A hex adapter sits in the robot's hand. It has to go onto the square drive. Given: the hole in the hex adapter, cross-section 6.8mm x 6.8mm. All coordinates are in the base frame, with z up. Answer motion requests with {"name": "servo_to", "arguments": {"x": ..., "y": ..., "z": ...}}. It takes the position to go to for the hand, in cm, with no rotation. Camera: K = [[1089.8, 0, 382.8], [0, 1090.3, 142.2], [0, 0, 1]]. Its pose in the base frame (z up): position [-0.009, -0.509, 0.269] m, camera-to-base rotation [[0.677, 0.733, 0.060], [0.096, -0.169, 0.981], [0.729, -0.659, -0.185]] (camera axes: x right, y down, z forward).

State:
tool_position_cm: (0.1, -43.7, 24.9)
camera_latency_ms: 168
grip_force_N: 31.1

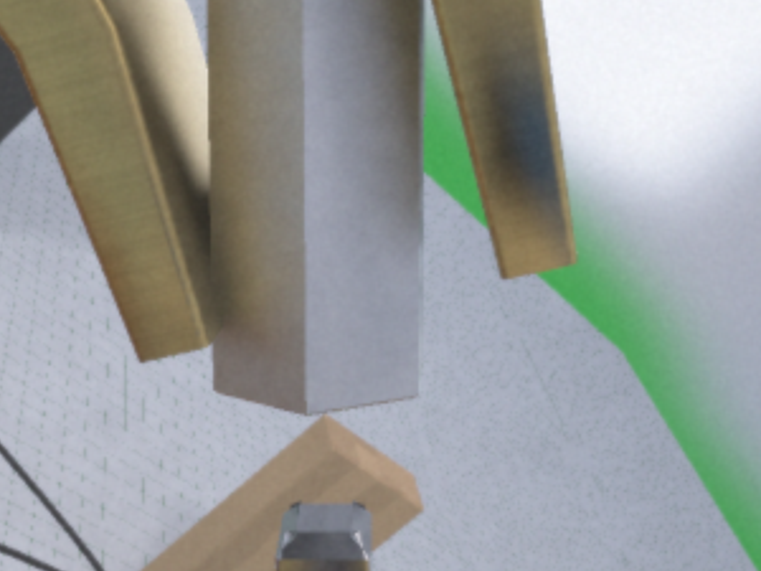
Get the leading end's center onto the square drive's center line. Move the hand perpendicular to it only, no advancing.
{"name": "servo_to", "arguments": {"x": 0.1, "y": -43.9, "z": 24.9}}
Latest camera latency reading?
168 ms
